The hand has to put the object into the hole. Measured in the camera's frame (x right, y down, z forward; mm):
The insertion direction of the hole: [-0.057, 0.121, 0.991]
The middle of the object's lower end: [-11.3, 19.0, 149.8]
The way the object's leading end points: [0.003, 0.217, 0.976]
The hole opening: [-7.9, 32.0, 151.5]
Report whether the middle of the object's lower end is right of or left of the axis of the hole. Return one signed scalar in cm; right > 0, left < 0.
-0.4
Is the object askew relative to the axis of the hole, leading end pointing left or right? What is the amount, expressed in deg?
right, 3 deg
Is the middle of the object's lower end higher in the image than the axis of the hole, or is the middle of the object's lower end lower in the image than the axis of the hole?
higher
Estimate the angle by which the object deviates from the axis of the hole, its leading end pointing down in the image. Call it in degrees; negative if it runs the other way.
6
